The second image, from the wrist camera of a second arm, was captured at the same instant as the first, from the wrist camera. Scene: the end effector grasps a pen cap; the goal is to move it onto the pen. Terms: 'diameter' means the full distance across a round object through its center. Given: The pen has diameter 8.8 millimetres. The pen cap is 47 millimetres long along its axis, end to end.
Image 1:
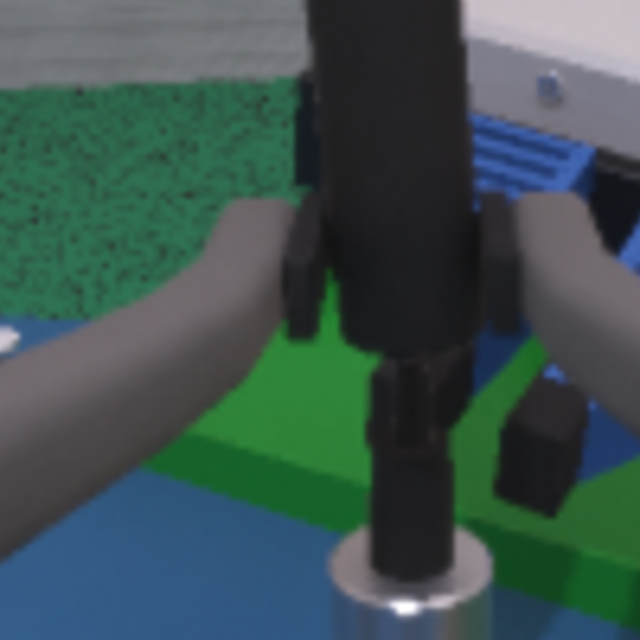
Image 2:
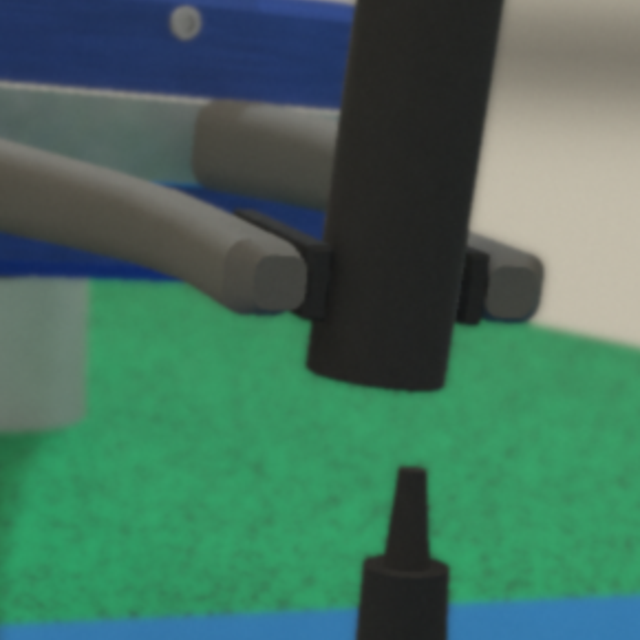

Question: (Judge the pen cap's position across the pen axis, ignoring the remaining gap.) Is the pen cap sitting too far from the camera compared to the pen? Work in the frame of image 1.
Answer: No
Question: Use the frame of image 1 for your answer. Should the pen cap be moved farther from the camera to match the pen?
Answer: Yes
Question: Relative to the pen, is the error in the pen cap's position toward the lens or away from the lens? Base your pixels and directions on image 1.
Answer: Toward the lens
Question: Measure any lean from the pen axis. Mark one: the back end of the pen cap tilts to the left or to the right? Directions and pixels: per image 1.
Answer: left
